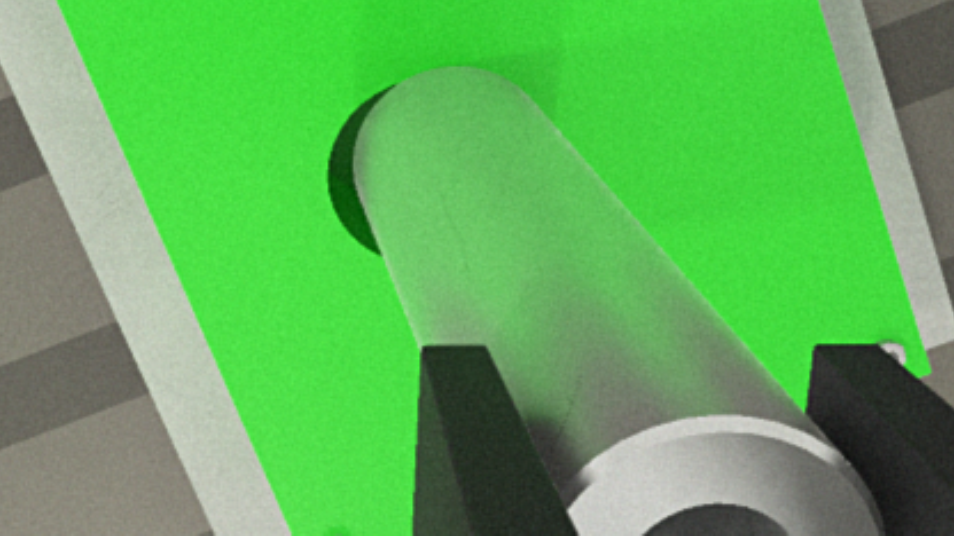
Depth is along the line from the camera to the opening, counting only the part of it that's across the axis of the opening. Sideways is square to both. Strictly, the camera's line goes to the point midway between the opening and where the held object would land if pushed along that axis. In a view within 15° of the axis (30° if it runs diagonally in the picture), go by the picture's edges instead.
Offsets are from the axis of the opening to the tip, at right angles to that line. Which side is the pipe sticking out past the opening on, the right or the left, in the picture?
right

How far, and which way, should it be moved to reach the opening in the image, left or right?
4 mm left

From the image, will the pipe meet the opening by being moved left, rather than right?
Yes
